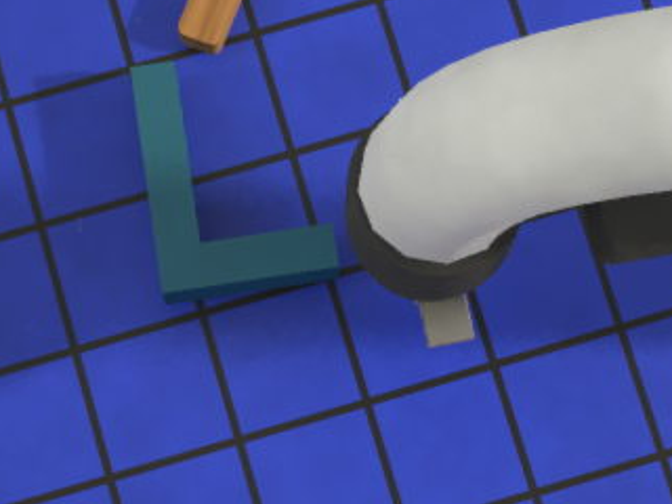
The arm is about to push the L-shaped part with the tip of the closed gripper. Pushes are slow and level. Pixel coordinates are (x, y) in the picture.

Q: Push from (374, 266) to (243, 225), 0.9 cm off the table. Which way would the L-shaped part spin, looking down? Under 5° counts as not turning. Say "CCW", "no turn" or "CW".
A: no turn

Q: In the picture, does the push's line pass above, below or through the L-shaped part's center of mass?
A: Through it

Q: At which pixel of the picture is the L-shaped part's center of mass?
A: (205, 211)

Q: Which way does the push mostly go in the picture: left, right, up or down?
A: left
